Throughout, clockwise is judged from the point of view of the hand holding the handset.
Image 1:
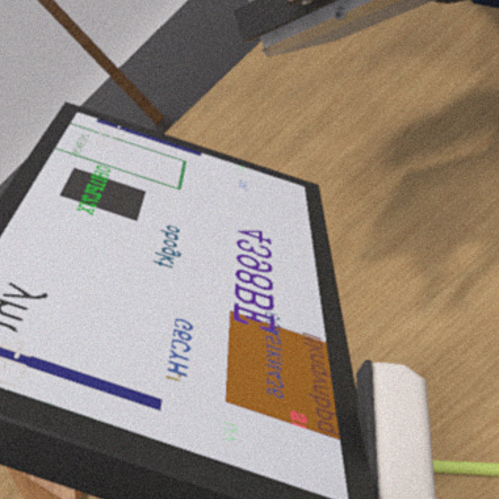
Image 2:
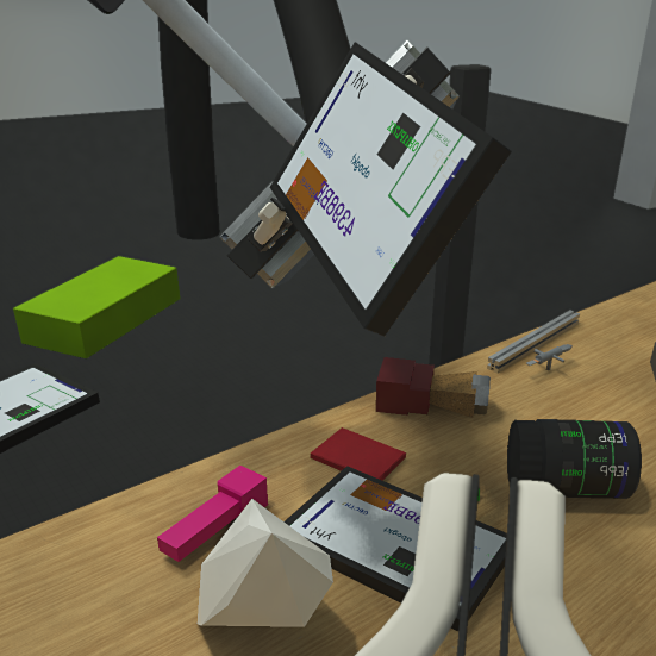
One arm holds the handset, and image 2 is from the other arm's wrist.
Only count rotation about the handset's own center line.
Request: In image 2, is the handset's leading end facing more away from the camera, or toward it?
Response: toward
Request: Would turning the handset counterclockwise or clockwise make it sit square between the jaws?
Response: counterclockwise
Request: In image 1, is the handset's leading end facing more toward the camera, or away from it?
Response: away
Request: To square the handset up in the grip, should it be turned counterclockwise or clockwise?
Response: counterclockwise
